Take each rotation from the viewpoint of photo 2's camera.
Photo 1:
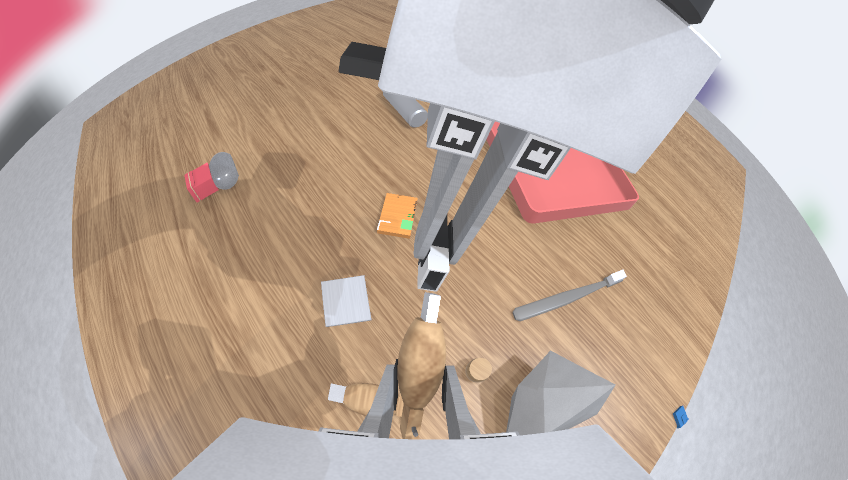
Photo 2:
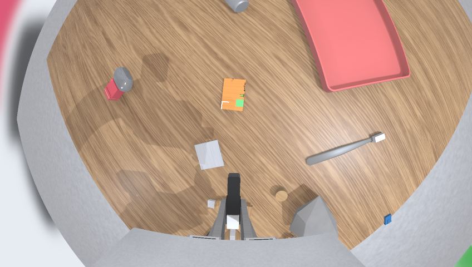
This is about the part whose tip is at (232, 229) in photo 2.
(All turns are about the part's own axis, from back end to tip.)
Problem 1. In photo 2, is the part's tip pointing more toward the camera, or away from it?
toward
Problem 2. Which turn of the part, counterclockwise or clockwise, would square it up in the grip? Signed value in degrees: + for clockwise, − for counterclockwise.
+10
